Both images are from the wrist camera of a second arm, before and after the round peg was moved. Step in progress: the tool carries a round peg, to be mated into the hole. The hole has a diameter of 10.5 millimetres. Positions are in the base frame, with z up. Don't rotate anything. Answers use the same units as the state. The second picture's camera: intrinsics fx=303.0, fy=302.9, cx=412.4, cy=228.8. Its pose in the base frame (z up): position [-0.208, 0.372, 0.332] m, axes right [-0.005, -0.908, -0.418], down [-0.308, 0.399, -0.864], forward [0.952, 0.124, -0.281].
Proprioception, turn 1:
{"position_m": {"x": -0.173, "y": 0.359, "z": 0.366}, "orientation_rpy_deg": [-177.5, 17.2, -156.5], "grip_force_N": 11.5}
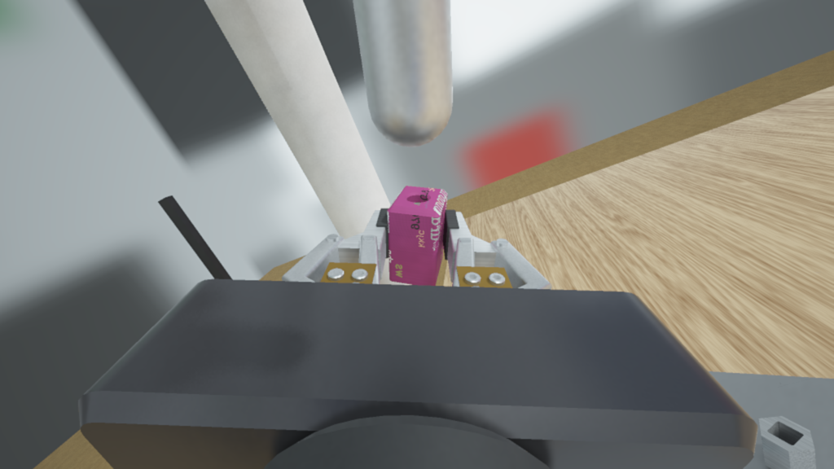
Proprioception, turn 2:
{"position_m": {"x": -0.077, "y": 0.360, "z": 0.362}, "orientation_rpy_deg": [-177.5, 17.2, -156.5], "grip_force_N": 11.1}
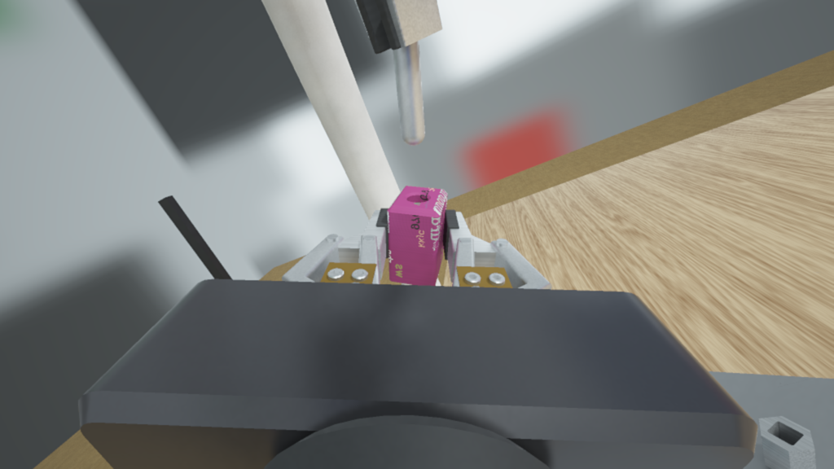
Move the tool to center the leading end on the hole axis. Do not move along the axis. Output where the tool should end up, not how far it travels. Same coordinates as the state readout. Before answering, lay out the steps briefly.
Now at {"x": -0.077, "y": 0.360, "z": 0.362}
Move by {"x": 0.001, "y": -0.002, "z": -0.001}
x: -0.077 + 0.001 = -0.076
y: 0.360 - 0.002 = 0.358
z: 0.362 - 0.001 = 0.361
So: {"x": -0.076, "y": 0.358, "z": 0.361}
